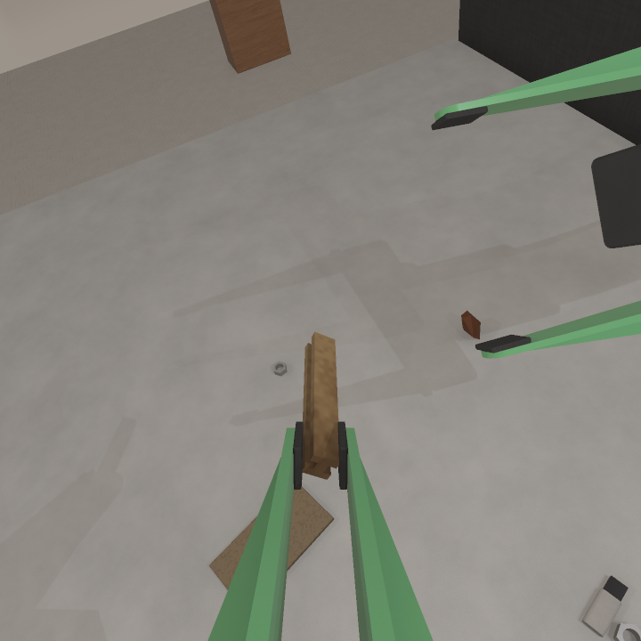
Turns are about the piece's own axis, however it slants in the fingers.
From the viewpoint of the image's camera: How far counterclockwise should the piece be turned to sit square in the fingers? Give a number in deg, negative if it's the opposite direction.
26
